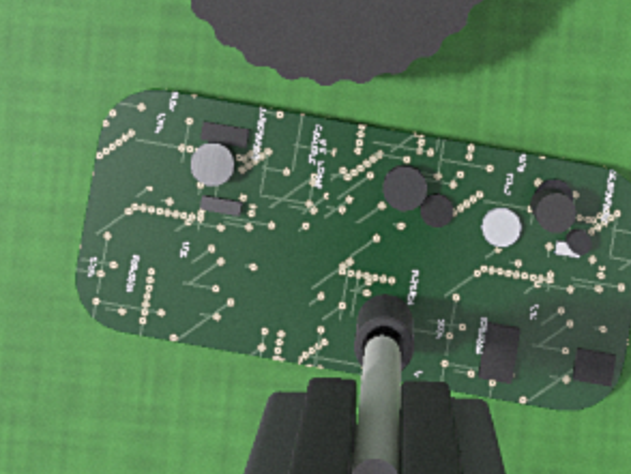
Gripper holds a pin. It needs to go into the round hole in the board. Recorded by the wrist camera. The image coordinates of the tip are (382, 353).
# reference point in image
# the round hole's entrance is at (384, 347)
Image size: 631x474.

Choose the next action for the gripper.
It's lined up and straight, so slide it straight in.
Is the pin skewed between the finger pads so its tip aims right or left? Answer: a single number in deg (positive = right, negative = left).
1
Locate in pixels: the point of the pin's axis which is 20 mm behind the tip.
(379, 397)
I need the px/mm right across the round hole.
6.0
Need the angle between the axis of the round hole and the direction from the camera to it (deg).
18
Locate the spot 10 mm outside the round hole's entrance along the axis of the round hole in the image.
(383, 367)
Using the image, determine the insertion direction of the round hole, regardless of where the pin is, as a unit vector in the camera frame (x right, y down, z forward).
[0.01, 0.01, 1.00]
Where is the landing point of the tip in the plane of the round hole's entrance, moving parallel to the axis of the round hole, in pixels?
(382, 345)
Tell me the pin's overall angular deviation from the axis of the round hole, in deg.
0
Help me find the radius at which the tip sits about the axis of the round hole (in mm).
0.4
